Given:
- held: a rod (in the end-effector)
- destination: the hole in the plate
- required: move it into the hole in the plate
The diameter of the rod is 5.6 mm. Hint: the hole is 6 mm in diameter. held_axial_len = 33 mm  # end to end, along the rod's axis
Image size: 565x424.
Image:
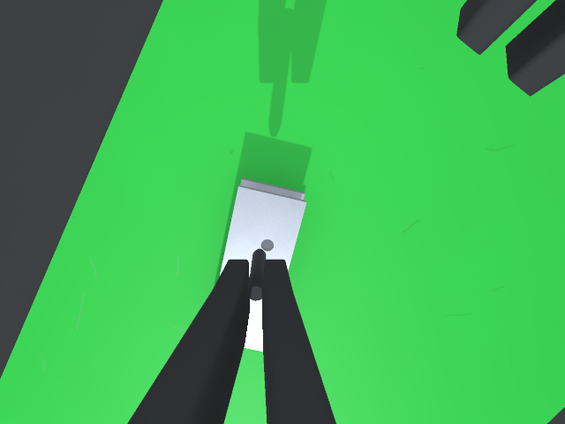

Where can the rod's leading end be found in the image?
x=259, y=252

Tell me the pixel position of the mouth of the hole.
x=267, y=245

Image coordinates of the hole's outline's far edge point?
x=266, y=251

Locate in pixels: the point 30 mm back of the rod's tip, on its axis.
x=256, y=288

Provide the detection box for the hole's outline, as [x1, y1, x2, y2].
[261, 239, 273, 251]

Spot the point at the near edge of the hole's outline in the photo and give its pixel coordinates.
x=268, y=239

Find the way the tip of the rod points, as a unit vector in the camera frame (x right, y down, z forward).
[-0.02, -0.32, 0.95]

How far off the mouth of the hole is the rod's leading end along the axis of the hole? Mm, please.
17.4 mm

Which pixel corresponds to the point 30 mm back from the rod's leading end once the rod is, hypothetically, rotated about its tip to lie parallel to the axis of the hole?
x=254, y=288

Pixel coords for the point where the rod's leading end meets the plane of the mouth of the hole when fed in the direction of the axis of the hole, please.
x=261, y=236

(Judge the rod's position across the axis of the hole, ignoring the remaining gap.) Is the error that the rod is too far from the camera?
No

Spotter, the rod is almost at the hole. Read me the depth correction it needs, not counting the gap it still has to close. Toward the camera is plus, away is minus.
-4.0 mm
